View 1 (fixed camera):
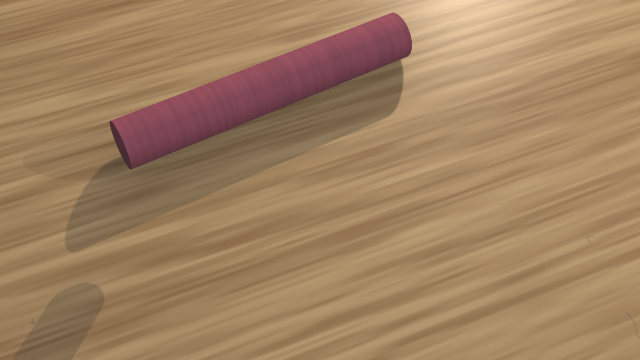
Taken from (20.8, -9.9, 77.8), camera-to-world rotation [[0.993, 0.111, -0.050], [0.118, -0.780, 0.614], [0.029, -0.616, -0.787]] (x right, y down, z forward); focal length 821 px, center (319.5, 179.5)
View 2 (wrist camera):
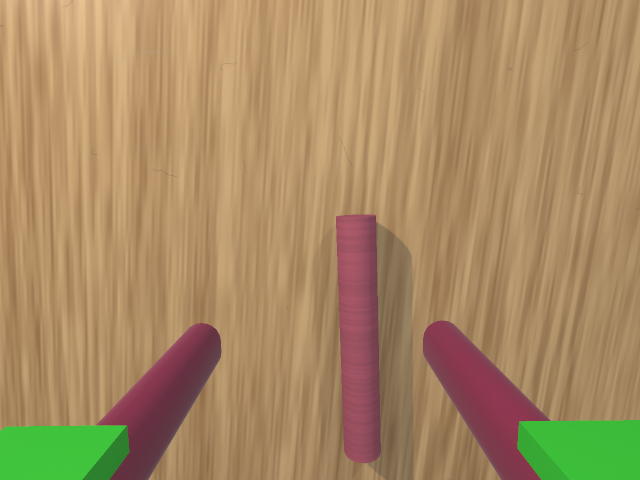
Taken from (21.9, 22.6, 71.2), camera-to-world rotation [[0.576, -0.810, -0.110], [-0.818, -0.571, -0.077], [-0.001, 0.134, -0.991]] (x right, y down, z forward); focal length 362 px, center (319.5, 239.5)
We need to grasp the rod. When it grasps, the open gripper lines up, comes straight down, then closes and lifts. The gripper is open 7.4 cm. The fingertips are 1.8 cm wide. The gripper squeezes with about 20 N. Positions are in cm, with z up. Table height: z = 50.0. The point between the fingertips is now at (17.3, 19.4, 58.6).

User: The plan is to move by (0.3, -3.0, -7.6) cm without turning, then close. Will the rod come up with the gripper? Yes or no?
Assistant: Yes

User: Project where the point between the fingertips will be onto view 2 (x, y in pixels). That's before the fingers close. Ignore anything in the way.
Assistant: (366, 313)

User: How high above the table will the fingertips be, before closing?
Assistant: 1.0 cm
